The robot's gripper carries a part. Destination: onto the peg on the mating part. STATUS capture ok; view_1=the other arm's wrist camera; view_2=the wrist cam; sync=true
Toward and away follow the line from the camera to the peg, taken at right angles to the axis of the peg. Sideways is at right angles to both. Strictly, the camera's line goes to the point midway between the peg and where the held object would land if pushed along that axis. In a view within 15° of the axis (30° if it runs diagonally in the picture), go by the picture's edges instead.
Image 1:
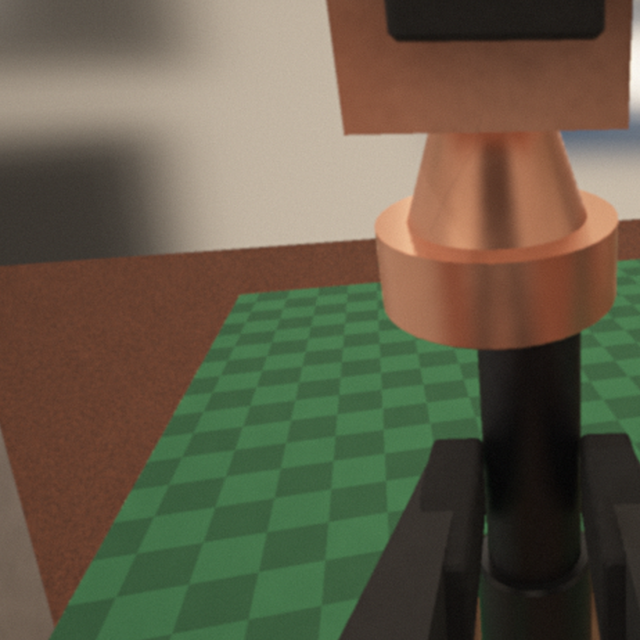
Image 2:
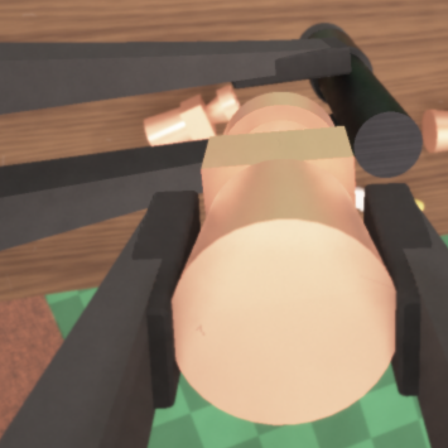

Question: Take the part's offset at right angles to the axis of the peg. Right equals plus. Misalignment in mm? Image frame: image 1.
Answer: -3.1 mm
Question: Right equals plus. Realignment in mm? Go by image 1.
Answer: 3.1 mm
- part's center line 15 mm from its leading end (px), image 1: (494, 147)
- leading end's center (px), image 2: (280, 146)
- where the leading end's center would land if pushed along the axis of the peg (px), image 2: (280, 144)
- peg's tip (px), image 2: (388, 145)
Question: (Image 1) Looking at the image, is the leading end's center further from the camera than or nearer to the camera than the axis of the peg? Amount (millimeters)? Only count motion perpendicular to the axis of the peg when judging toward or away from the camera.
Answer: 22.3 mm nearer
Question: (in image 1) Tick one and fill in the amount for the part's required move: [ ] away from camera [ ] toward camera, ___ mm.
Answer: Away from camera, 22.3 mm
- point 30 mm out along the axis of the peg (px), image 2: (437, 217)
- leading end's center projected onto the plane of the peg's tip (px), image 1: (501, 302)
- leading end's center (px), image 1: (501, 293)
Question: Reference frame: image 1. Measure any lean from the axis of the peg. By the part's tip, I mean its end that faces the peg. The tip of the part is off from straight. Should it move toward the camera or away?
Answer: toward
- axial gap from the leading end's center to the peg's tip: 1.1 mm
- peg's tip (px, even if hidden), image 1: (526, 239)
